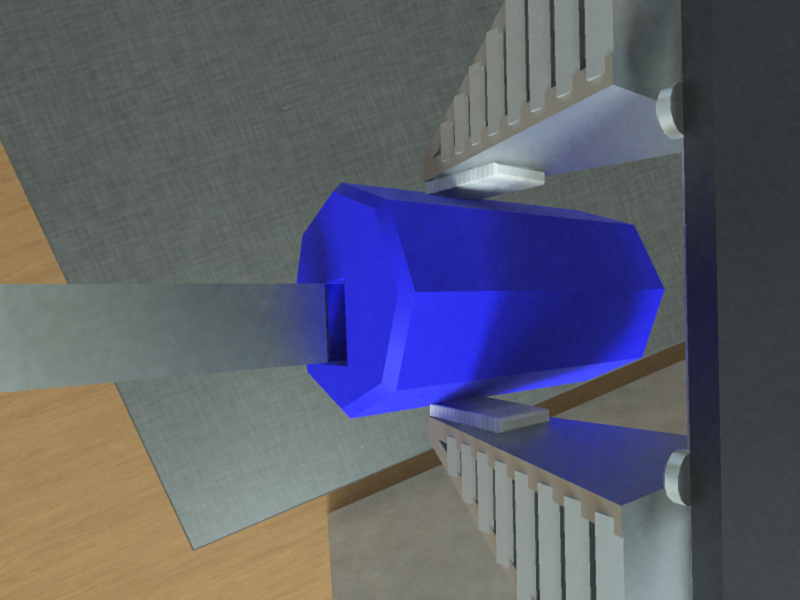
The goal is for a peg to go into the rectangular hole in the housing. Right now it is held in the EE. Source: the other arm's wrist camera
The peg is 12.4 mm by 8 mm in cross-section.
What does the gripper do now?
It's lined up and straight, so push it straight in.
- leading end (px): (319, 323)
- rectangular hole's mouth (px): (331, 322)
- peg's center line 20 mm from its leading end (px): (192, 329)
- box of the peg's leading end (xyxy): [310, 289, 329, 356]
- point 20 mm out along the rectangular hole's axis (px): (208, 328)
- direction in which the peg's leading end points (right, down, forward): [0.83, -0.02, 0.56]
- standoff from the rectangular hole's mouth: 2.2 mm
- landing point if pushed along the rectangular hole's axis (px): (331, 322)
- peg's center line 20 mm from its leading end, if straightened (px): (192, 329)
